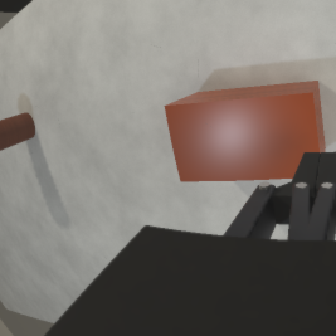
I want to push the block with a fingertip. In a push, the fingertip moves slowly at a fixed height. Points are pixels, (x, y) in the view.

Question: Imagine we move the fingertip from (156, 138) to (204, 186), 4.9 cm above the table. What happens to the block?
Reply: It slides, and turns counterclockwise by about 25° (seen from above).
